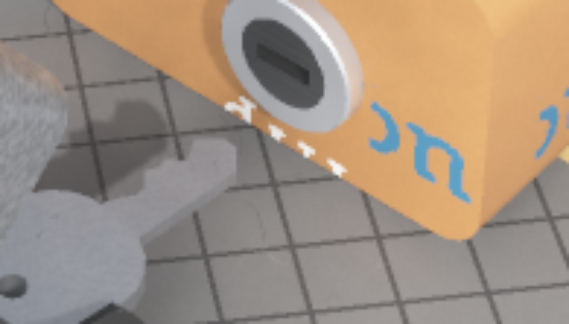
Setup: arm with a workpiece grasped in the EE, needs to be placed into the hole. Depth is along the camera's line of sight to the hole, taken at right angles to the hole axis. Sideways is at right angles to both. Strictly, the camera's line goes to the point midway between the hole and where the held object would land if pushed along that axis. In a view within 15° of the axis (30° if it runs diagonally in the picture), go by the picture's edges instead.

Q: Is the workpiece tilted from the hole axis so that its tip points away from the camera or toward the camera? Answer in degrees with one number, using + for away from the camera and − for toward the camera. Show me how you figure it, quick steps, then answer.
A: If it were straight, the workpiece would be seen about 56° from end-on
It's seen about 61° from end-on
Its rear end leans 61 - 56 = 5° away from the camera, so its tip points toward the camera
So: -5
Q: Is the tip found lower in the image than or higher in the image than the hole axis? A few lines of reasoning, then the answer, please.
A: Tip at (230, 148), hole at (282, 63)
Gap along the axis ≈ 14.2 mm
Pushed straight in, it lands at (296, 94)
Its miss has a component of 31.9 px down in the image
Scale that way ≈ 7.42 px/mm
Offset = 31.9 / 7.42 = 4.3 mm
So: Lower
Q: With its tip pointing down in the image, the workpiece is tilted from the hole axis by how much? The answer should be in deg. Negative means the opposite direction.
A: 5
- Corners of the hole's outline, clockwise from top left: (256, 41), (309, 70), (308, 86), (256, 56)
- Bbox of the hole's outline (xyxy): [256, 41, 309, 86]
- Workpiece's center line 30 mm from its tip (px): (62, 261)
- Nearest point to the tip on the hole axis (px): (216, 118)
